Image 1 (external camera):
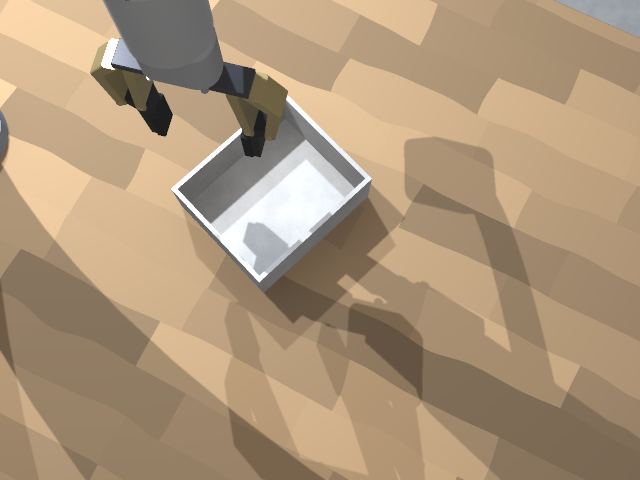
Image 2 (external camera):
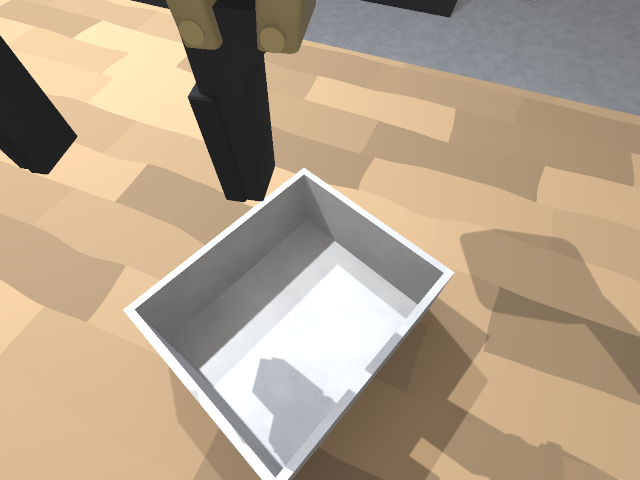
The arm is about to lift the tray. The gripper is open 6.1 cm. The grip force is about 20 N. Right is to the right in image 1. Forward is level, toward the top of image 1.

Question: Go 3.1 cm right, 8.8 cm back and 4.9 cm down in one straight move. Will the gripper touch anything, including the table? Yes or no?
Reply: No
